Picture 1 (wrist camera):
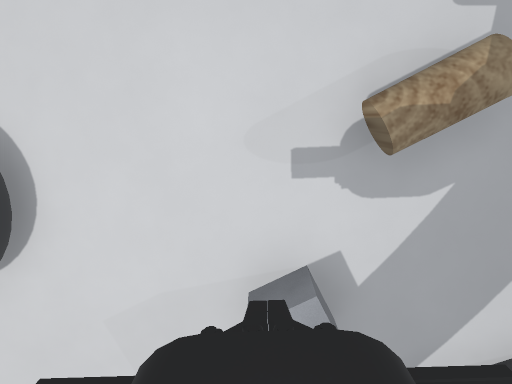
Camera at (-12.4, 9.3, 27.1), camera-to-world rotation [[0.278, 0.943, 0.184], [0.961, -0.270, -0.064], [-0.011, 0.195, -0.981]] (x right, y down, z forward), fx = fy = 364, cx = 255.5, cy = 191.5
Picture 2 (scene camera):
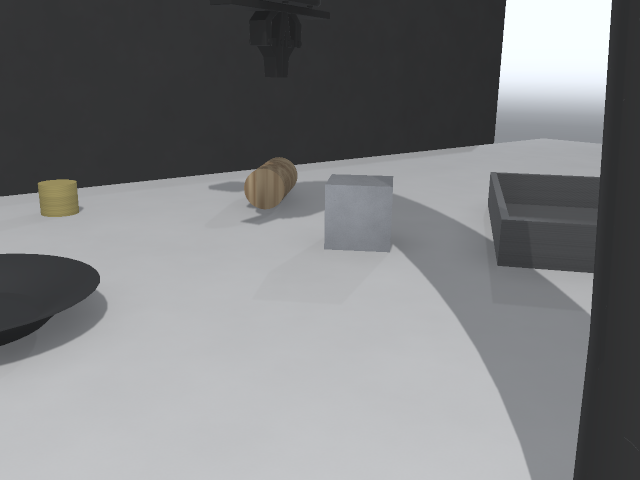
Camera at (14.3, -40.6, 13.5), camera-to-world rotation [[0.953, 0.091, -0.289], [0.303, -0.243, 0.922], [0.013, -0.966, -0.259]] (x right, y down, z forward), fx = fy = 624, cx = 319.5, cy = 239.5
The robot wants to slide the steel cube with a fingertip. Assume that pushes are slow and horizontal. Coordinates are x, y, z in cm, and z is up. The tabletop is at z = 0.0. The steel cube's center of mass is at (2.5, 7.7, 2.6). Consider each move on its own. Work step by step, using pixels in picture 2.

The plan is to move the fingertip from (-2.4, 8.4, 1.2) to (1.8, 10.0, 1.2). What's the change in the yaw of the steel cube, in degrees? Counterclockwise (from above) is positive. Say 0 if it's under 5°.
Center of mass: (359, 211)
Path: (305, 220) to (357, 220)
Looking along the push, its line passes 2.4 cm left of the center of mass.
Pushing on the left turns it clockwise.
Answer: -32

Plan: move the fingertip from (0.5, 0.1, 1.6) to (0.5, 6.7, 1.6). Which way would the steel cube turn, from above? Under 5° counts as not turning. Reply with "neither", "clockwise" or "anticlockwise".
Center of mass: (359, 211)
Path: (306, 244) to (332, 223)
Looking along the push, its line passes 2.0 cm left of the center of mass.
Pushing on the left turns it clockwise.
Answer: clockwise

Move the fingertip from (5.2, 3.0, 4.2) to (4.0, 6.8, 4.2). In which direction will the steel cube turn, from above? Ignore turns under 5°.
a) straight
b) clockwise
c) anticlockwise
Center of mass: (359, 211)
Path: (379, 205) to (375, 195)
Looking along the push, its line passes 1.1 cm right of the center of mass.
Pushing on the right turns it counterclockwise.
Answer: c
